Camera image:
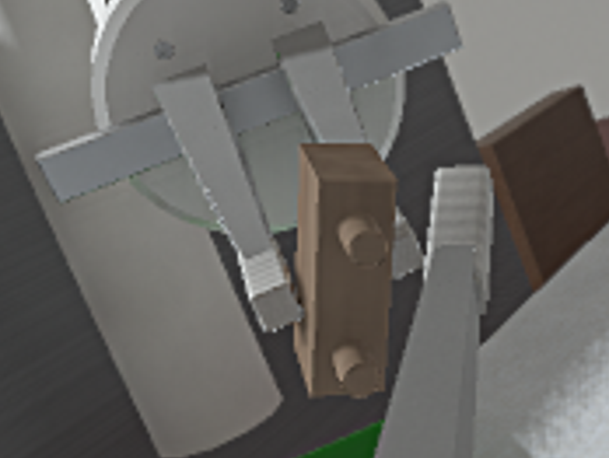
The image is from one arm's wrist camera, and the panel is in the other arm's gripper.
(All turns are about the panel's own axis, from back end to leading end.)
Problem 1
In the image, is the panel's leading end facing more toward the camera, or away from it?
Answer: toward
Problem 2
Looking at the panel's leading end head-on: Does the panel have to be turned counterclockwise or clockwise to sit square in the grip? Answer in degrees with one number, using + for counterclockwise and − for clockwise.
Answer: 23
